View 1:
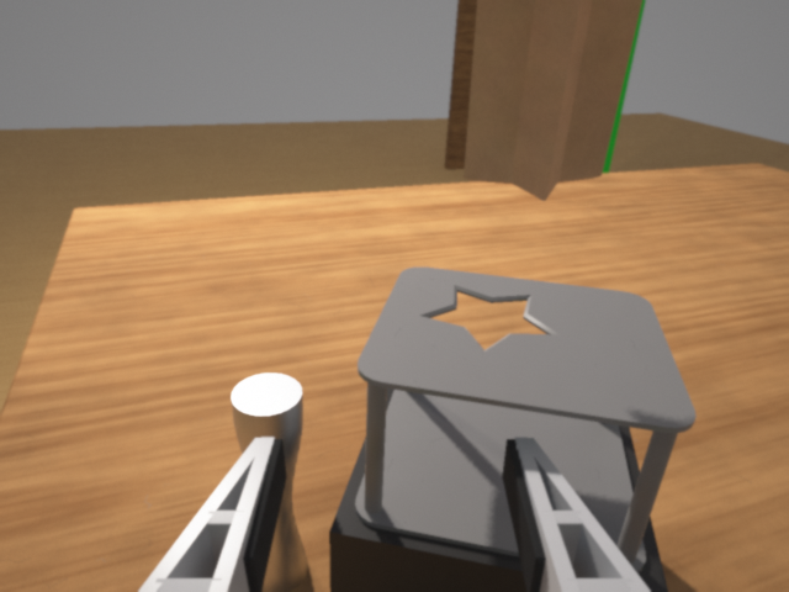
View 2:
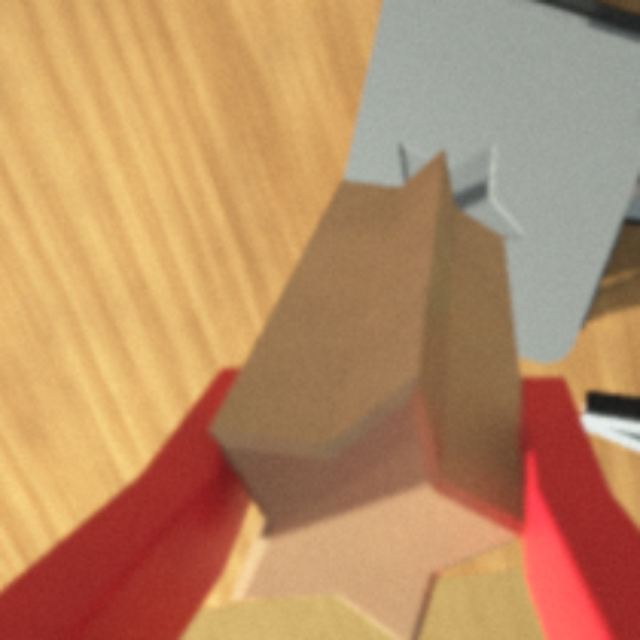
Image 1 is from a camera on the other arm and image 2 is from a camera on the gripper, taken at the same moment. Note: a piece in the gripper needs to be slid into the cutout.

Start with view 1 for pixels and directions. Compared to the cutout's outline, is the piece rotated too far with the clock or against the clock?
against

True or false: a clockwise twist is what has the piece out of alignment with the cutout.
False

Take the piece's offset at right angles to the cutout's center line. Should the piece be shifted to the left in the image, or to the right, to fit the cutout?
It should be shifted to the left.

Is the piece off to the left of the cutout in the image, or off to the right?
It's off to the right.

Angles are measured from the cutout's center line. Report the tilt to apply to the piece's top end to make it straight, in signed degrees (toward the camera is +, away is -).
-10°

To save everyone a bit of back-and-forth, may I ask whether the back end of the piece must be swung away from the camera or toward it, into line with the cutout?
Away
